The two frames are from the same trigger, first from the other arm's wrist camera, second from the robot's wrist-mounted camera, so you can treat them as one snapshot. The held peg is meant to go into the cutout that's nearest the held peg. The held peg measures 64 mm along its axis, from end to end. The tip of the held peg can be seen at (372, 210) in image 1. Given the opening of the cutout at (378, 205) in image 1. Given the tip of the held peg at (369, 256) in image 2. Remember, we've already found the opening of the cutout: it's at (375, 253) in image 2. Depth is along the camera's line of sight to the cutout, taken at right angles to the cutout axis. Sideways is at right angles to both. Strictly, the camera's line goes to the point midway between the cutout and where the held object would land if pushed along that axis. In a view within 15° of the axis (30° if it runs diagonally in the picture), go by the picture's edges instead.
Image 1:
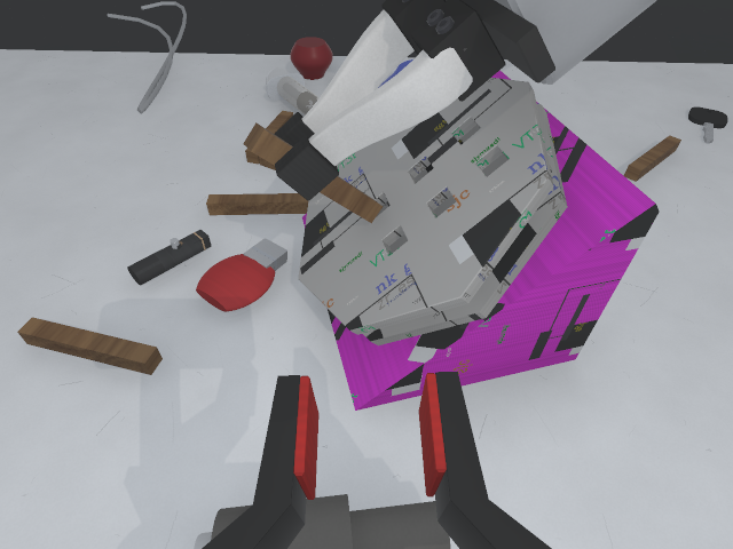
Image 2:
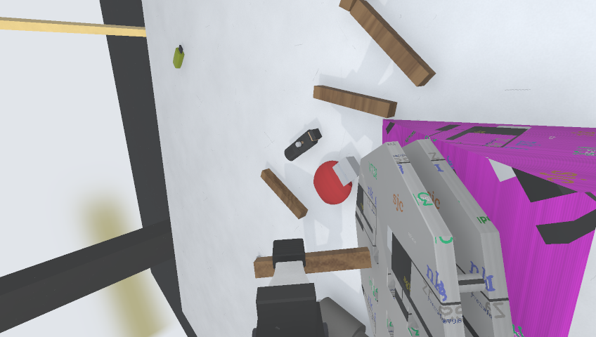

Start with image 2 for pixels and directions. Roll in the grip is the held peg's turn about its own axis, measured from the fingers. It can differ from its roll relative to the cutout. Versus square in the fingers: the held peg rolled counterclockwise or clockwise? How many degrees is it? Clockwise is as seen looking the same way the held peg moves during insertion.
counterclockwise, 17°
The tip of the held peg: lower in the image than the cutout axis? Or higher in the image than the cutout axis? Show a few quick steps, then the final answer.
Tip at (369, 256), cutout at (375, 253)
Gap along the axis ≈ 2.6 mm
Pushed straight in, it lands at (374, 256)
Its miss has a component of 2.7 px down in the image
Scale that way ≈ 1.94 px/mm
Offset = 2.7 / 1.94 = 1.4 mm
Answer: lower
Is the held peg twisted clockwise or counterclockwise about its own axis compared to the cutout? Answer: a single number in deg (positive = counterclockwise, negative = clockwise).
17
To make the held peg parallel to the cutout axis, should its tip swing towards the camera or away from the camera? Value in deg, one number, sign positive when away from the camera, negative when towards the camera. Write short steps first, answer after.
If it were straight, the held peg would be seen about 78° from end-on
It's seen about 84° from end-on
Its back end leans 84 - 78 = 6° away from the camera, so its tip points towards the camera
Answer: 6
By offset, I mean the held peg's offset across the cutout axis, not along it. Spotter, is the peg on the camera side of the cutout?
No
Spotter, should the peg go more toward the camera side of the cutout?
Yes
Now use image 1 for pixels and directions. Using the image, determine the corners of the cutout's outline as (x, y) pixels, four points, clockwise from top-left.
(366, 206), (383, 192), (389, 205), (372, 219)
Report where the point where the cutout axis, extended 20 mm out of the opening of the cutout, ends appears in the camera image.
(349, 181)
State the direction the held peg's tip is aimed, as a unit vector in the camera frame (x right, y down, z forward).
[0.66, 0.32, 0.68]
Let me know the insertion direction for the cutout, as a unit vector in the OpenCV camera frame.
[0.62, 0.42, 0.66]
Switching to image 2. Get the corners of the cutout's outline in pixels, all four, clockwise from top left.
(373, 240), (378, 250), (378, 267), (373, 256)
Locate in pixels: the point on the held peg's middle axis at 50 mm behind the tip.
(279, 265)
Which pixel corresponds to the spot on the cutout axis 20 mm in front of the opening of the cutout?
(338, 256)
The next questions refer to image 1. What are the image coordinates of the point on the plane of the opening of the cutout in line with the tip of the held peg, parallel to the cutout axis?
(375, 214)
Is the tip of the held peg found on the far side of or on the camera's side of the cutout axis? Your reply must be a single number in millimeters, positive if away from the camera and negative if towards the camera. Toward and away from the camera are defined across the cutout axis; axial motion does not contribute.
-2.6
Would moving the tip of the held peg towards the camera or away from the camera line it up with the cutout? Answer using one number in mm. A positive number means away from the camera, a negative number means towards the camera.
2.6
